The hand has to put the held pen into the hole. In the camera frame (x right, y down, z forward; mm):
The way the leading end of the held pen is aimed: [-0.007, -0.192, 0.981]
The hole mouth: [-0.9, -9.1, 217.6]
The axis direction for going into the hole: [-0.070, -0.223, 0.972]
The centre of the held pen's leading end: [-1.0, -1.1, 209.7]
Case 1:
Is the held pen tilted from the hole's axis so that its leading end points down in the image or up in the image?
down

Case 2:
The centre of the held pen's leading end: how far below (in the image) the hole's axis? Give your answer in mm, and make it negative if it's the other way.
+6.1

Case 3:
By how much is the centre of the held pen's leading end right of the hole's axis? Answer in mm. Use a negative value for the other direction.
-0.8

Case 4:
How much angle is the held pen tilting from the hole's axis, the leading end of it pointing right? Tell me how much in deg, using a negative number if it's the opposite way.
+4
